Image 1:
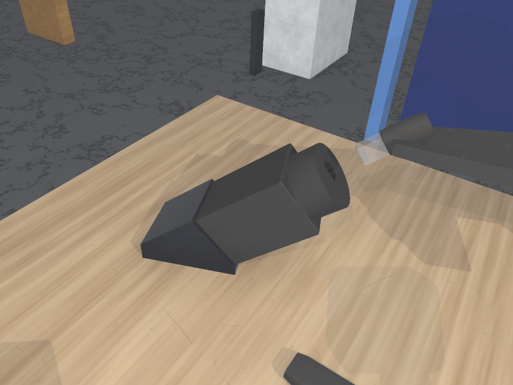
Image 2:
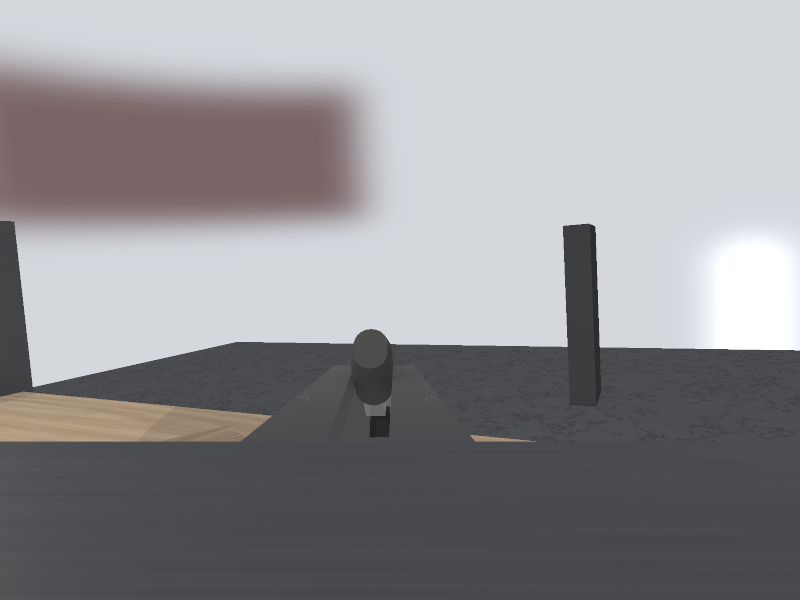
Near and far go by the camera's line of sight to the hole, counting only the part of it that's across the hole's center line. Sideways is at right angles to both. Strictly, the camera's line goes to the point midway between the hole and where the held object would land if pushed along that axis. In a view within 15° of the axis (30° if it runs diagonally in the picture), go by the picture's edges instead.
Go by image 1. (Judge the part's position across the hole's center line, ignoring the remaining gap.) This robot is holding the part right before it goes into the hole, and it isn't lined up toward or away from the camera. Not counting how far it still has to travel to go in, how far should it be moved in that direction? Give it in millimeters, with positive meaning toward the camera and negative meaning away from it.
+1 mm
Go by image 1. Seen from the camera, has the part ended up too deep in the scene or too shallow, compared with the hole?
Too deep
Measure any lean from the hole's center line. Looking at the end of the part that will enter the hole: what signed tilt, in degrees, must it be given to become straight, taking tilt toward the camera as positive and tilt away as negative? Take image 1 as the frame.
-6°
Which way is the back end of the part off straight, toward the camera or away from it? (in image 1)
Away from the camera, by 6°.
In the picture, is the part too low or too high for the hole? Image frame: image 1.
It's too high in the picture.
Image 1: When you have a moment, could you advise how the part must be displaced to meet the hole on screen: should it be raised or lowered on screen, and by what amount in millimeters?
Lowered, 1 mm
